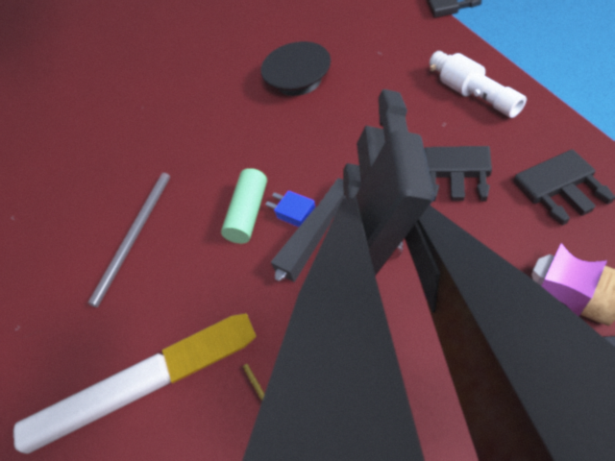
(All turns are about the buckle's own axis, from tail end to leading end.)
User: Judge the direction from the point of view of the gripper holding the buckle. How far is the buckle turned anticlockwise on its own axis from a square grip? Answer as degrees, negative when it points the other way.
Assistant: -17

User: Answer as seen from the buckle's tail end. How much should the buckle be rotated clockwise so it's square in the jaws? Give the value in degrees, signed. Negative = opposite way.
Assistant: -17
